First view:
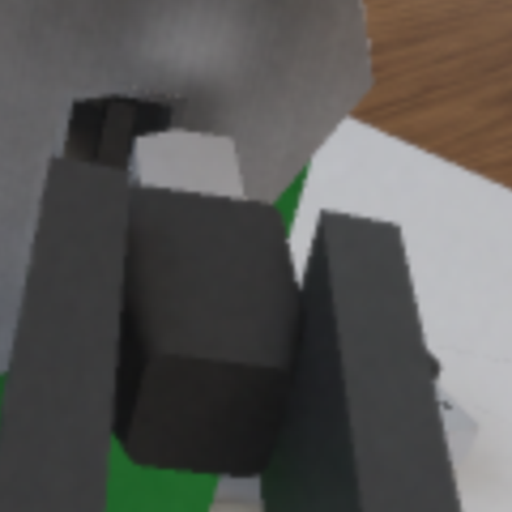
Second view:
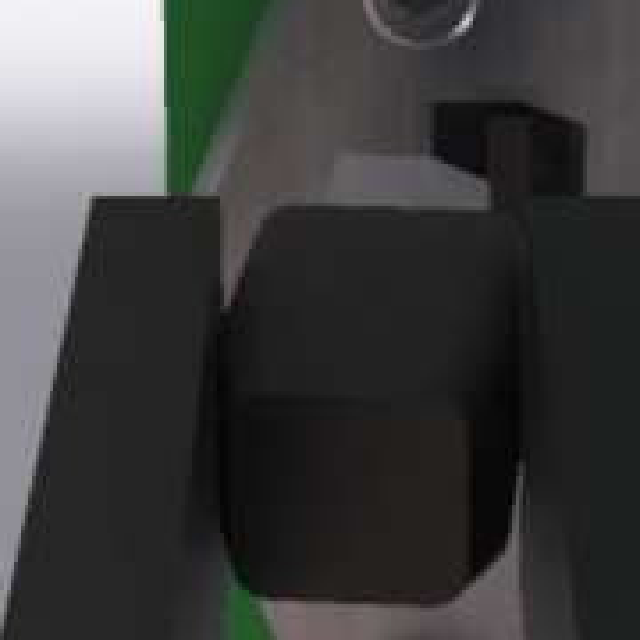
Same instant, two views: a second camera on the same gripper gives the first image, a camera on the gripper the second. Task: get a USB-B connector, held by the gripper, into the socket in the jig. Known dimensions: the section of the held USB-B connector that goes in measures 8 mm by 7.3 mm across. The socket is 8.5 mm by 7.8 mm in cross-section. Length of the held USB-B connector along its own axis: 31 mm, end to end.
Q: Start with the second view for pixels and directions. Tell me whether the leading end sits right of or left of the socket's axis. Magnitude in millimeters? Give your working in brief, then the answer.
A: Leading end at [415, 231], socket at [508, 181]
Gap along the axis ≈ 4.9 mm
Pushed straight in, it lands at [413, 201]
Its miss has a component of 95.9 px left
Scale that way ≈ 19.71 px/mm
Offset = 95.9 / 19.71 = 4.9 mm
Answer: left, 4.9 mm
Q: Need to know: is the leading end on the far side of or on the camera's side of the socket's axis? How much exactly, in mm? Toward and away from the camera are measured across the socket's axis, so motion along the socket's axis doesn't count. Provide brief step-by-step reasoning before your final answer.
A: The second view: leading end at [415, 231], socket at [508, 181]
The first view: leading end at [174, 174], socket at [114, 142]
Let g be the gap along the axis, d the offset away from the second view's camera, and s the offset to the right in the second view
s ≈ -4.9 mm
In the second view it looks 1.8 mm out along the axis: 0.3 g + 0.95 d + 0.05 s = 1.8
In the first view it looks 1.9 mm out along the axis: 0.5 g - 0.86 d + 0.01 s = 1.9
Solving: g = 4.9 mm, d = 0.6 mm
Answer: far side, 0.6 mm
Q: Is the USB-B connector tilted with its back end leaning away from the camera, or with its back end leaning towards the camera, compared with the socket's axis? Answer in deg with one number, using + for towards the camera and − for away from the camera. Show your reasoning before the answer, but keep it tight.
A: Leading end at [415, 231]
30 mm back along its center line: [350, 495]
If it were straight, that would be at [425, 471]
The difference has a component of 17.9 px away from the camera
At about 23.41 px/mm, that's 17.9 / 23.41 = 0.8 mm
Its back end leans asin(0.8 / 30) = 2° that way, so its leading end points towards the camera
Answer: -2
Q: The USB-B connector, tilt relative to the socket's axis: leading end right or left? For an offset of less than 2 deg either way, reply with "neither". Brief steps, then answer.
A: Leading end at [415, 231]
30 mm back along its center line: [350, 495]
If it were straight, that would be at [425, 471]
The difference has a component of 77.4 px left
At about 25.26 px/mm, that's 77.4 / 25.26 = 3.1 mm
Its back end leans asin(3.1 / 30) = 6° that way, so its leading end points right
Answer: right
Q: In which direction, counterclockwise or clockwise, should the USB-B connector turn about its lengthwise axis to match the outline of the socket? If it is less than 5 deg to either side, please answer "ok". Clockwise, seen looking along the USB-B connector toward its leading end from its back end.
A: ok
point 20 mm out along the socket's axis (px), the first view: [97, 285]
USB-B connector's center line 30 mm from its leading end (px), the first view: [207, 412]
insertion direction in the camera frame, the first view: [0.03, -0.50, 0.87]
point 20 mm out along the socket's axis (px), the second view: [528, 317]
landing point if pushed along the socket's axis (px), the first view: [176, 142]
